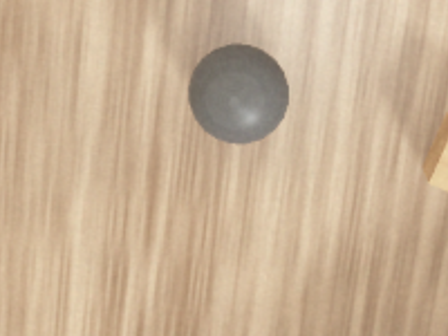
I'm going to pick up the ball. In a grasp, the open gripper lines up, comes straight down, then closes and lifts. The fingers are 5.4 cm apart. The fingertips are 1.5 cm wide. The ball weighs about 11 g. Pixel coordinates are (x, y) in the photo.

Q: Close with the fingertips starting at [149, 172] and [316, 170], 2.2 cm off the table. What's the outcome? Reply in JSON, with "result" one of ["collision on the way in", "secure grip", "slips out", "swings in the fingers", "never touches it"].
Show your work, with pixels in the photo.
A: Way in: clear.
Between the pads: nothing. They close 0.2 cm to the side of it.
Answer: {"result": "never touches it"}
